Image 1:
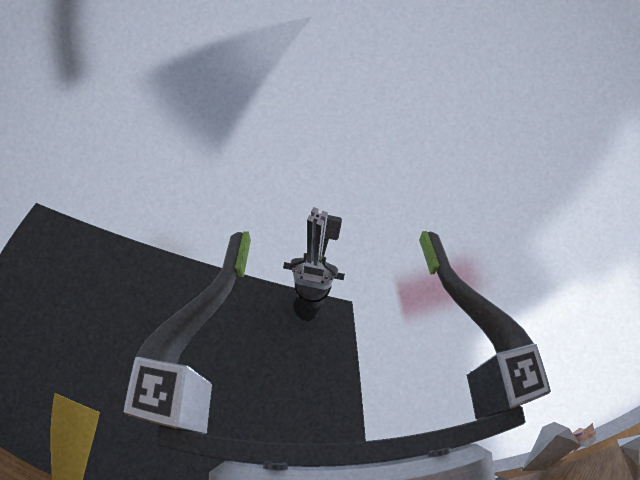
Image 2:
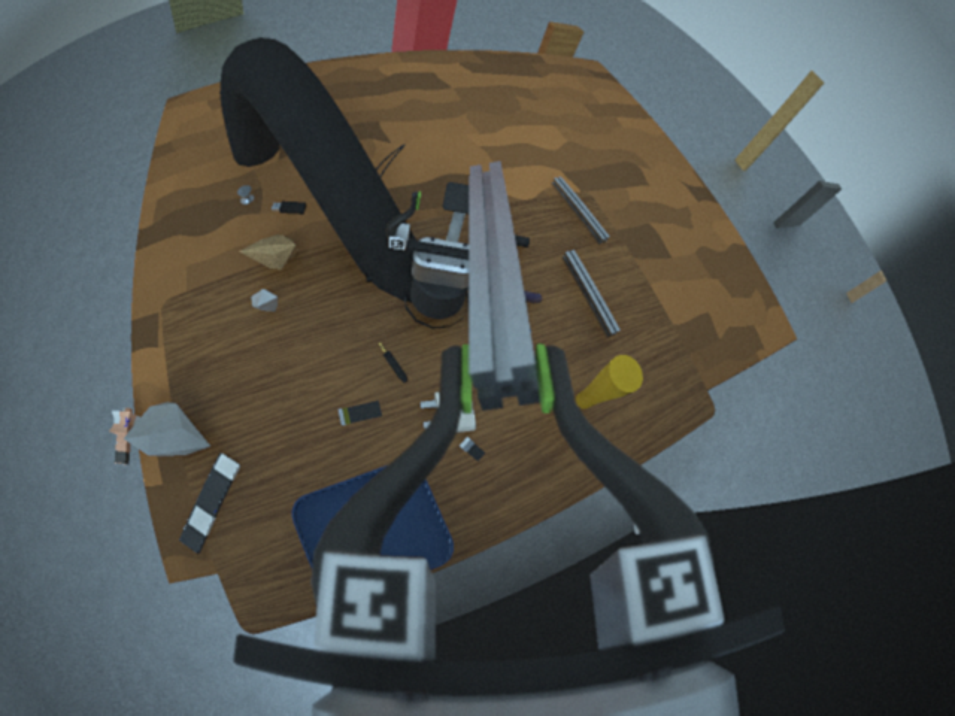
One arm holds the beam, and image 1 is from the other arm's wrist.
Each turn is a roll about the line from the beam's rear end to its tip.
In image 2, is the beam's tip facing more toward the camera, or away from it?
away

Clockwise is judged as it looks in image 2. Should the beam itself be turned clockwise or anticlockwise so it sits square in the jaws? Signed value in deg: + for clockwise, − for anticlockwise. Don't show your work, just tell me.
12

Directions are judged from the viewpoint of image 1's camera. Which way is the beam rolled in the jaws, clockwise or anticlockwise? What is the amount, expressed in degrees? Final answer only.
12 degrees clockwise

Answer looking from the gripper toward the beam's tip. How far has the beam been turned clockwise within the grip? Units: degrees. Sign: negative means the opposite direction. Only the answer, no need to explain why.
-12

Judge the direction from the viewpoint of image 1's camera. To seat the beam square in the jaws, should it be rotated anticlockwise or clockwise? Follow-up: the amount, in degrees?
12 degrees anticlockwise
